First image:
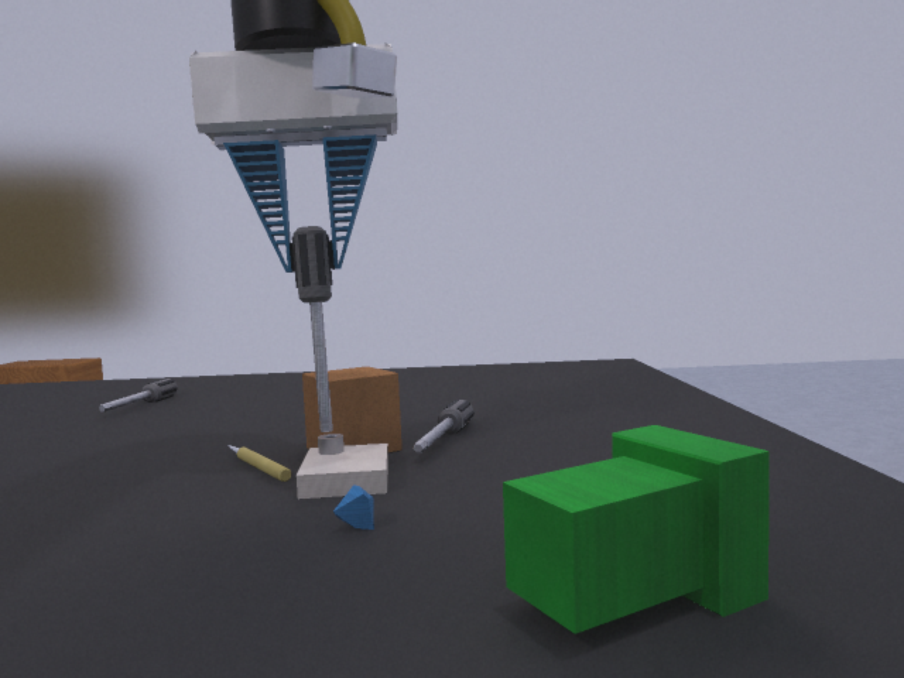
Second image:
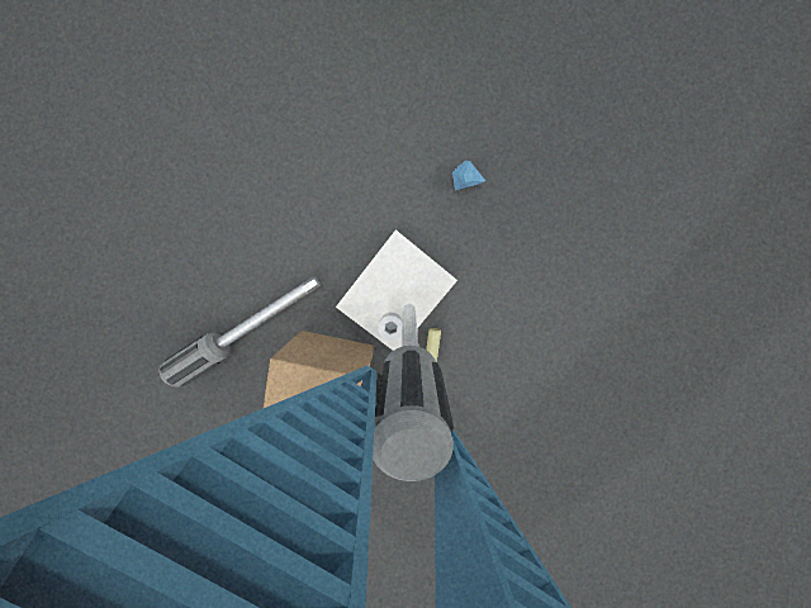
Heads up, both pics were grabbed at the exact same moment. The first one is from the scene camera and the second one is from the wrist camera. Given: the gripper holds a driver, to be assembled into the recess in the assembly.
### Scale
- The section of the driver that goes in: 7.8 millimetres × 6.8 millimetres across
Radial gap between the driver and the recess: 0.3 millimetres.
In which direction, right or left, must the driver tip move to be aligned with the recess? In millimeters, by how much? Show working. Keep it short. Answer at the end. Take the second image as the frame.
Tip at x=409, y=308, recess at x=390, y=328
Gap along the axis ≈ 7.6 mm
Pushed straight in, it lands at x=408, y=306
Its miss has a component of 18.1 px right
Scale that way ≈ 1.53 px/mm
Offset = 18.1 / 1.53 = 11.8 mm
=> left, 11.8 mm

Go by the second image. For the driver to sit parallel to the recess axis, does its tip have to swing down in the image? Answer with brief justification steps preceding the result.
Tip at x=409, y=308
50 mm back along its center line: x=409, y=337
If it were straight, that would be at x=411, y=330
The difference has a component of 6.6 px down in the image
At about 2.03 px/mm, that's 6.6 / 2.03 = 3.3 mm
Its back end leans asin(3.3 / 50) = 4° that way, so its tip points up in the image
=> yes

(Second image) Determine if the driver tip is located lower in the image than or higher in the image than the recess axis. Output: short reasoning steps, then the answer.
Tip at x=409, y=308, recess at x=390, y=328
Gap along the axis ≈ 7.6 mm
Pushed straight in, it lands at x=408, y=306
Its miss has a component of 21.7 px up in the image
Scale that way ≈ 1.49 px/mm
Offset = 21.7 / 1.49 = 14.6 mm
=> higher
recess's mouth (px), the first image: x=330, y=436
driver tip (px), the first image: x=326, y=431
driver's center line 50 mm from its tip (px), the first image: x=320, y=353
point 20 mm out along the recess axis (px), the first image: x=328, y=406
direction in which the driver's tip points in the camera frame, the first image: [0.08, 1.00, 0.04]
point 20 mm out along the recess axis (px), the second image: x=389, y=337
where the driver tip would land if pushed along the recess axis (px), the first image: x=327, y=443

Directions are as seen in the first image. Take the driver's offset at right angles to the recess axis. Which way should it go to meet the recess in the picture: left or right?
Right

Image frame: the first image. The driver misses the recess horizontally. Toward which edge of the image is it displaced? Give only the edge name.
left

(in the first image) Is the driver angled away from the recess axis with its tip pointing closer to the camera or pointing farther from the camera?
closer

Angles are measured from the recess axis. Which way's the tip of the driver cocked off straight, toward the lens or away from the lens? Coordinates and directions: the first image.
Toward
